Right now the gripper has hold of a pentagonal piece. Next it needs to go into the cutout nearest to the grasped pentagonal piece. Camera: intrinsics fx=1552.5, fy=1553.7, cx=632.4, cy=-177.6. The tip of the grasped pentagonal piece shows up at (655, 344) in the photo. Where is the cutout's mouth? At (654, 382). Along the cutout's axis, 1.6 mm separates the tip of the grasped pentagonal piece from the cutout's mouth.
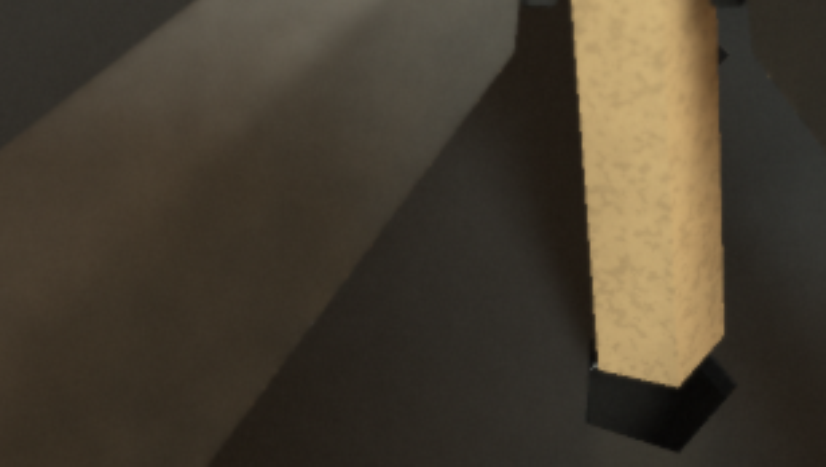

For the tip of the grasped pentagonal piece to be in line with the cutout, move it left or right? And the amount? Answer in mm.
0 mm
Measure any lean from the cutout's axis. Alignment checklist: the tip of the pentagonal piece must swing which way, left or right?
left
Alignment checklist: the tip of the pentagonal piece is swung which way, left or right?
right
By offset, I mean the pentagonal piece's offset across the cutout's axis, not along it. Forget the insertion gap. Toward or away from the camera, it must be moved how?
Toward the camera
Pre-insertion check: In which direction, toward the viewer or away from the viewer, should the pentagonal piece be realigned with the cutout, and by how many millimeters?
Toward the viewer, 2 mm
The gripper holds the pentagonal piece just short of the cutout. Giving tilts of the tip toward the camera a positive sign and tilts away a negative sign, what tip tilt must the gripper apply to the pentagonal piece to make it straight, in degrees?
-6°
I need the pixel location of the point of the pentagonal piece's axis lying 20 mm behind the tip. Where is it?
(644, 125)
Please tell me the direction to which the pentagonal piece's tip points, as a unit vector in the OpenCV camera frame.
[0.04, 0.89, 0.45]
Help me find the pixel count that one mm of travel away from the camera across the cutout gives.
11.5
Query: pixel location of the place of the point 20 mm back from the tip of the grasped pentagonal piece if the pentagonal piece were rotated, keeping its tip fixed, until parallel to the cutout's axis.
(658, 145)
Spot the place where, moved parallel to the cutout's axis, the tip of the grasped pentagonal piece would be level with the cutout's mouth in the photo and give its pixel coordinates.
(655, 358)
